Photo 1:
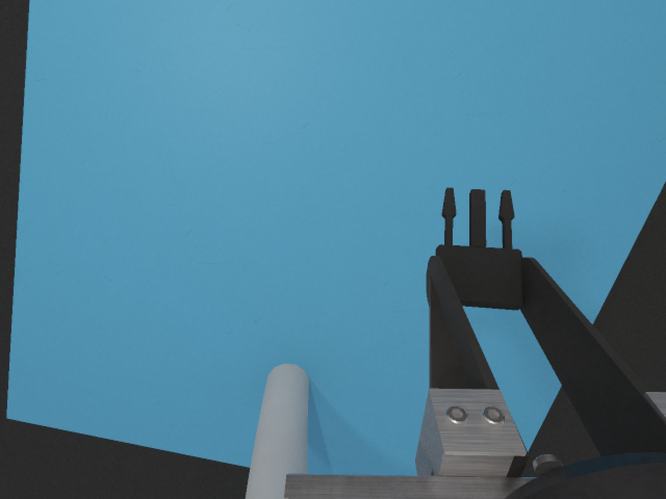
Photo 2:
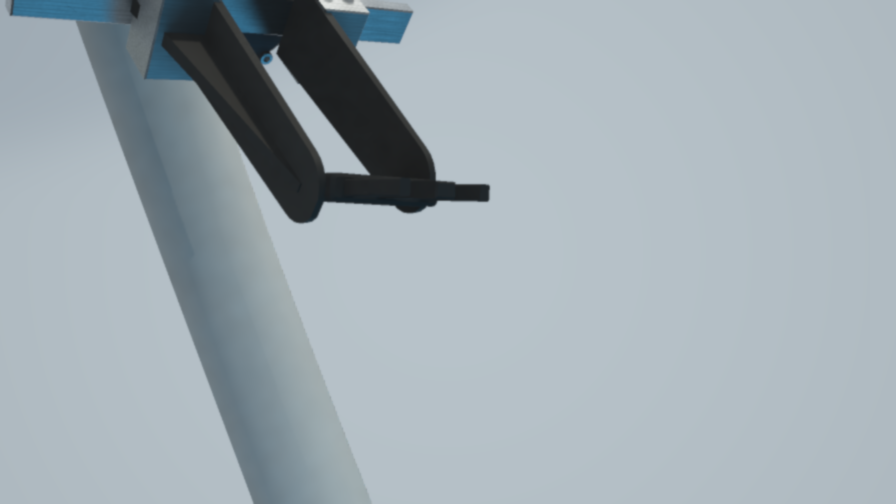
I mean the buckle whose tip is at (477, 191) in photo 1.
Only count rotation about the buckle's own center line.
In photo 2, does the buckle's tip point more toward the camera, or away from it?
Toward
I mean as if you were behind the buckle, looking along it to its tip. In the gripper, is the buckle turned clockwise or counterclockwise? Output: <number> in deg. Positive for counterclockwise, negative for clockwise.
6
